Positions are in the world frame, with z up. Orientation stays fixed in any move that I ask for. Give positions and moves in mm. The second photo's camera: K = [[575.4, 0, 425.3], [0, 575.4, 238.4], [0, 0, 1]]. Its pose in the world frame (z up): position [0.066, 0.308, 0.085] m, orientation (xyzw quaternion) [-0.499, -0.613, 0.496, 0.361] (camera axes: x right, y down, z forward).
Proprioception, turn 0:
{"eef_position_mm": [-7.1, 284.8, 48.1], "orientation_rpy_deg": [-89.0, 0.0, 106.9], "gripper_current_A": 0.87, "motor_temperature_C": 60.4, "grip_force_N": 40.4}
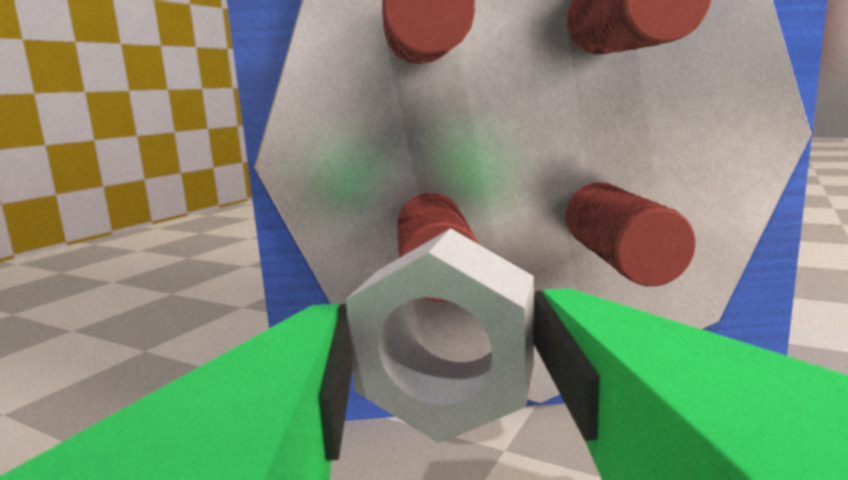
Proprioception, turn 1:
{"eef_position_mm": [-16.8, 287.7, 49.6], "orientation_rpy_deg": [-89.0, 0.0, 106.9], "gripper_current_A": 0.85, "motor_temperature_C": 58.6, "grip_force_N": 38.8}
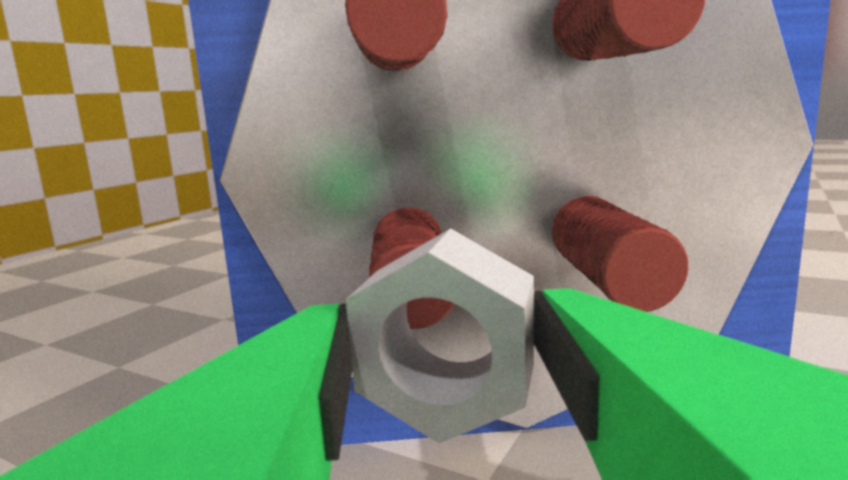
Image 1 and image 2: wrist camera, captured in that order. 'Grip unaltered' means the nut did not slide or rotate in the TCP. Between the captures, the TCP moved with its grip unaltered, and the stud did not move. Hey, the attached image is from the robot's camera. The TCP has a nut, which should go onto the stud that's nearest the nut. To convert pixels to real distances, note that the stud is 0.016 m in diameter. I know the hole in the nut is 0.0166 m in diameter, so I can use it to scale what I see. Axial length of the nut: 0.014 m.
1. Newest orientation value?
[-89.0, 0.0, 106.9]
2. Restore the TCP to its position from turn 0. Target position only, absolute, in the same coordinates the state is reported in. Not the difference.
[-7.1, 284.8, 48.1]
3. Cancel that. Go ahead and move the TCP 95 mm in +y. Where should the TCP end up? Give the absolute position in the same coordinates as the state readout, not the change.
[-16.8, 382.7, 49.6]
